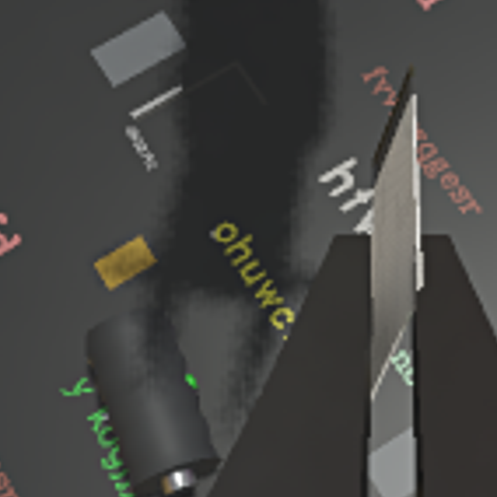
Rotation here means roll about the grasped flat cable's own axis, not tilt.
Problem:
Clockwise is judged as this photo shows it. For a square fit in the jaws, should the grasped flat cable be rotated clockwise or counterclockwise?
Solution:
Counterclockwise
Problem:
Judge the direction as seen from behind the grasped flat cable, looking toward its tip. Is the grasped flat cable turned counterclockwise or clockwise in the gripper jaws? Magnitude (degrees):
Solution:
20 degrees clockwise
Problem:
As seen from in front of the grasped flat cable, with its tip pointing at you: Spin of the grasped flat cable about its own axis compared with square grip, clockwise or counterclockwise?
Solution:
Counterclockwise
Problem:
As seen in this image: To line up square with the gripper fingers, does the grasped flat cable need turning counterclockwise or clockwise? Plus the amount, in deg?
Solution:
20 degrees counterclockwise
